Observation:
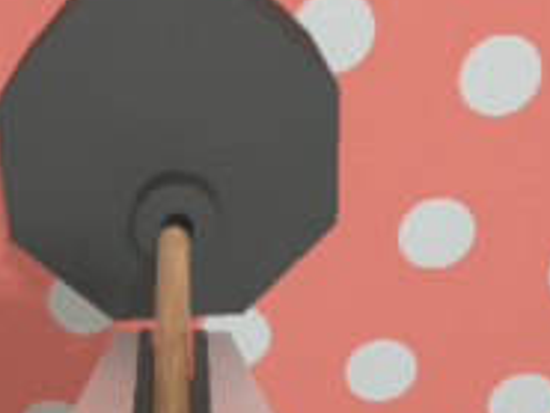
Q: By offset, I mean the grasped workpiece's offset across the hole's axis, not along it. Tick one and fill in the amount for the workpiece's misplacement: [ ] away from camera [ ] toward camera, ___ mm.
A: Away from camera, 1 mm
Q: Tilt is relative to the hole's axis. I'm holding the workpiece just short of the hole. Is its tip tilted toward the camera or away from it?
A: Toward the camera.
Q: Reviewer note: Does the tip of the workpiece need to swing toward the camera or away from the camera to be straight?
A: The tip needs to swing 3.1° away from the camera.
